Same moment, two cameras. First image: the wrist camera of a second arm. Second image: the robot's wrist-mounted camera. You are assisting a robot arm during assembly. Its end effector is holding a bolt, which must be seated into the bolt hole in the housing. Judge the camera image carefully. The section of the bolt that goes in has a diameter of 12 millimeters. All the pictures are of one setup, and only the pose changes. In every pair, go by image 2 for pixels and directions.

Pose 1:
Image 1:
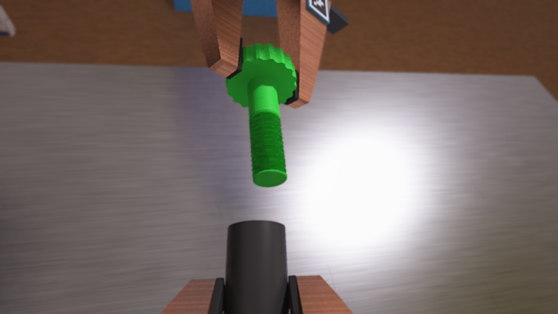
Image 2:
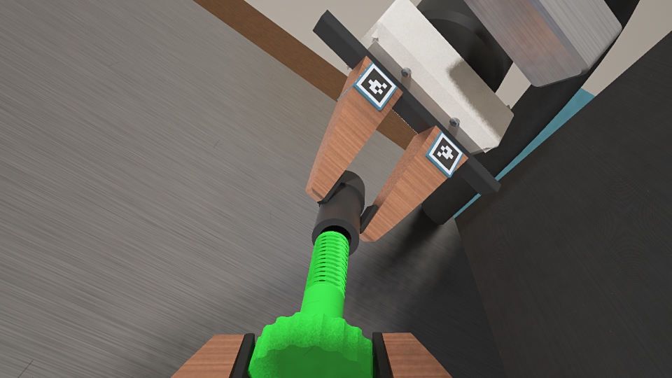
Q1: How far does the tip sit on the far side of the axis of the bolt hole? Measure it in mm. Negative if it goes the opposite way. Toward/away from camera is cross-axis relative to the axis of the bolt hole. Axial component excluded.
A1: -7.2

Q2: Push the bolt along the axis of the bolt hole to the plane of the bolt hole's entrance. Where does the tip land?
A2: (336, 223)

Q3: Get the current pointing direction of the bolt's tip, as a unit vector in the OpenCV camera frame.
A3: [0.08, -0.48, 0.87]

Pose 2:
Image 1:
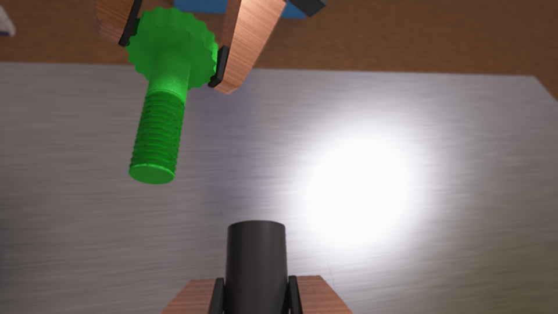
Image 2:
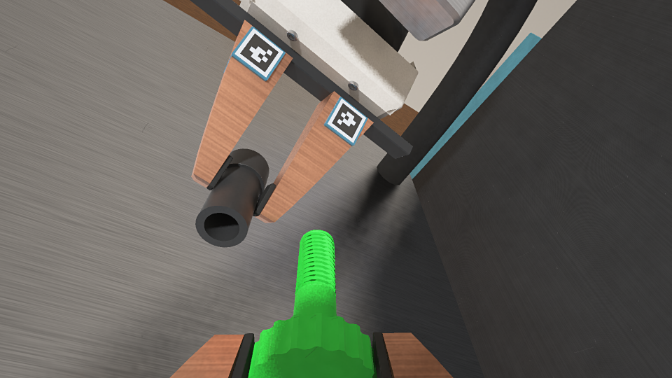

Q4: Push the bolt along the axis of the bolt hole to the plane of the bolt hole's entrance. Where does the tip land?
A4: (317, 227)

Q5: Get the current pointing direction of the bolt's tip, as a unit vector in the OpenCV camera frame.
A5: [-0.03, -0.50, 0.87]

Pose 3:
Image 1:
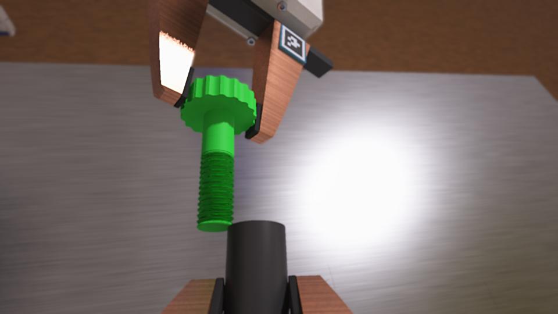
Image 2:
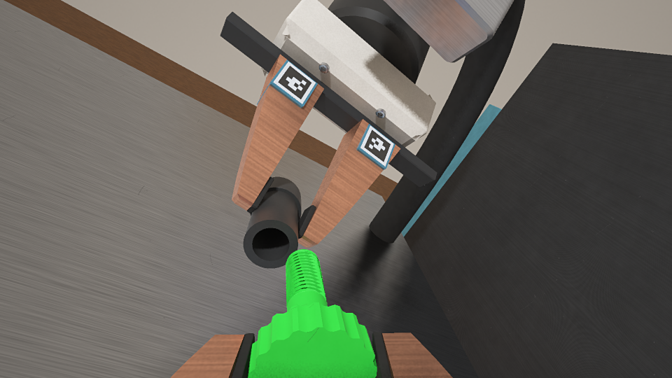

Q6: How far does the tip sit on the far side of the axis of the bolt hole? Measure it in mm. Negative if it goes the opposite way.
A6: 6.7

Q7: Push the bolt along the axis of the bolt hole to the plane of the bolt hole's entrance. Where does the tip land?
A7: (302, 262)

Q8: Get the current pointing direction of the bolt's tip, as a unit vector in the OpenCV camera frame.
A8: [-0.14, -0.31, 0.94]

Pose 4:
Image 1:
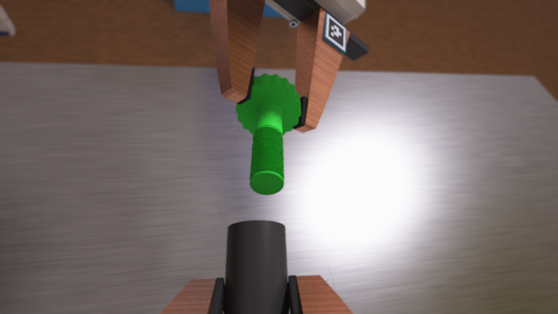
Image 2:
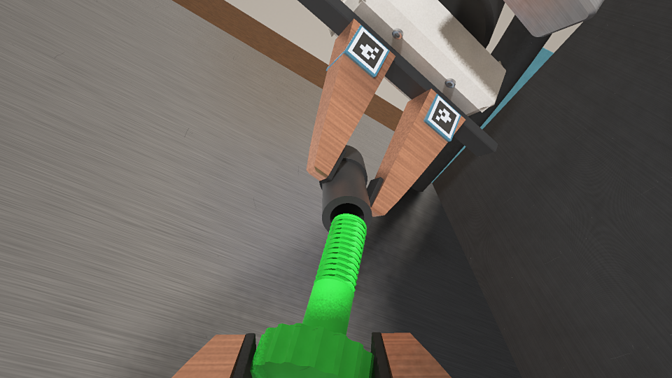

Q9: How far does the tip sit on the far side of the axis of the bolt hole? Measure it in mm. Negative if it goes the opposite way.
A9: -5.6

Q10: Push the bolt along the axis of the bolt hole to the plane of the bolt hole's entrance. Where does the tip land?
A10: (347, 204)

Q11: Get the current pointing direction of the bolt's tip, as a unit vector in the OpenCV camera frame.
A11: [0.21, -0.66, 0.73]

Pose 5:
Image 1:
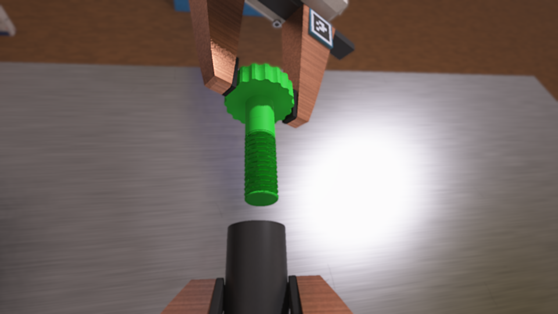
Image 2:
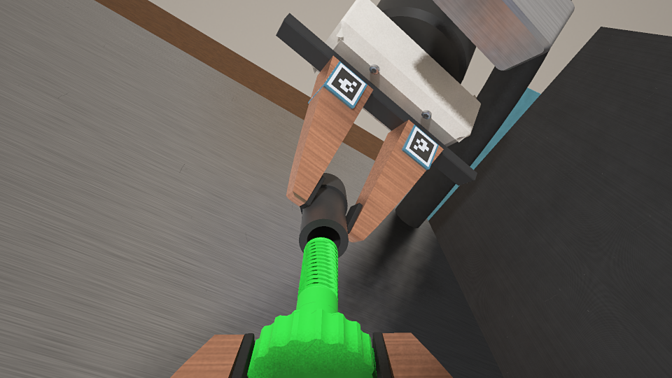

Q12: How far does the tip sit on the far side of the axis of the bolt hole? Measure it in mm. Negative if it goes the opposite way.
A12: -1.6

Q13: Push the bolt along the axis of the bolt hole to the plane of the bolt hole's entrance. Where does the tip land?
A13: (321, 237)

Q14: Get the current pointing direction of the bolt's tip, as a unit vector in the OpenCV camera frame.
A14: [0.00, -0.42, 0.91]

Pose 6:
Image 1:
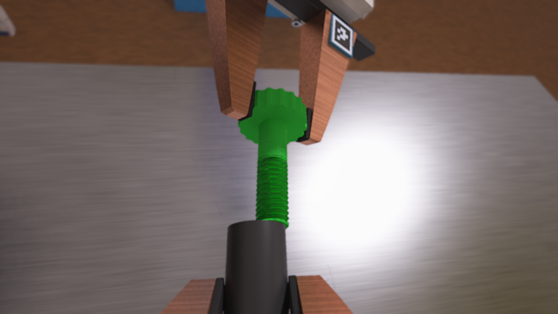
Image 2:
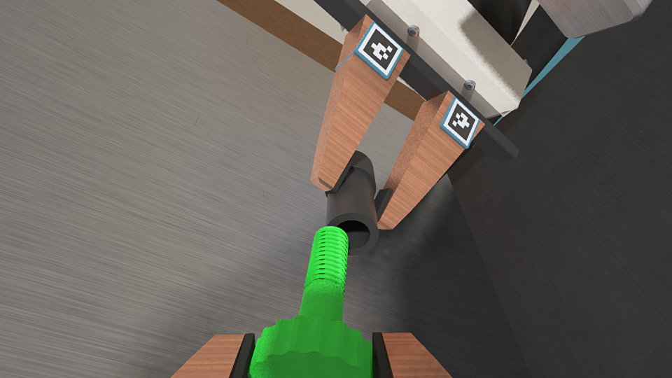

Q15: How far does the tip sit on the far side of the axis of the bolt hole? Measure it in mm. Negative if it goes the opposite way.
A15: 0.4

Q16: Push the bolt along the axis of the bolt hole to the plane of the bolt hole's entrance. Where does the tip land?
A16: (331, 235)

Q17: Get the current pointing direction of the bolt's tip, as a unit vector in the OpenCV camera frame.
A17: [0.08, -0.54, 0.84]
